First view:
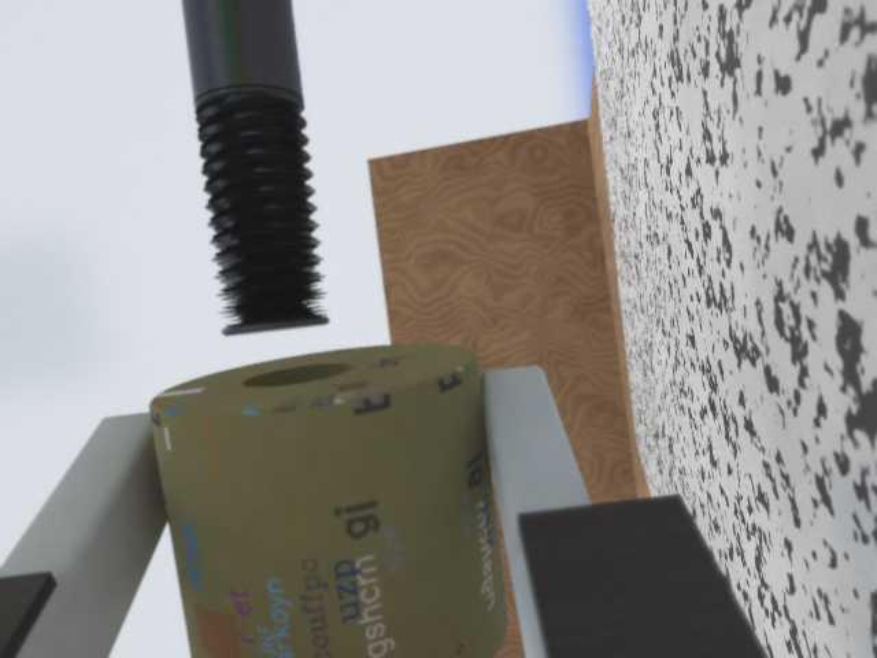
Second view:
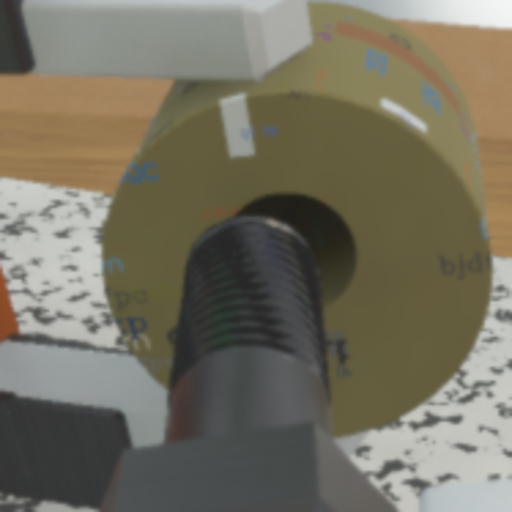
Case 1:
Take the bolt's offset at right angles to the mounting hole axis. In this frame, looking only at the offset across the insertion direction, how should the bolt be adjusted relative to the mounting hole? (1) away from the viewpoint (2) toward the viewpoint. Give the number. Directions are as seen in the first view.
1
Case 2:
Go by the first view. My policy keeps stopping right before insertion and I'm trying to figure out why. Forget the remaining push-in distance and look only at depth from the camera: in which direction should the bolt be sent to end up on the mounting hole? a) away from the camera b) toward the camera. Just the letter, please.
a
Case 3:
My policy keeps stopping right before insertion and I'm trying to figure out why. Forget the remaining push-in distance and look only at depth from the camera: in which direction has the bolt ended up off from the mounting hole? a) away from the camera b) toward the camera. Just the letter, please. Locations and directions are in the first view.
b
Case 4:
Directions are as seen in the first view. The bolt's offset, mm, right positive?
-3 mm
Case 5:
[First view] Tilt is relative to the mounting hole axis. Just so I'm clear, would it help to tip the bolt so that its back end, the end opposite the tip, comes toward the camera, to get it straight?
Yes
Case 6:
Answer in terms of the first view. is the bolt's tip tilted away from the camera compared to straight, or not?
no
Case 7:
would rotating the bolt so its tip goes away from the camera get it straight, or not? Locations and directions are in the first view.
yes
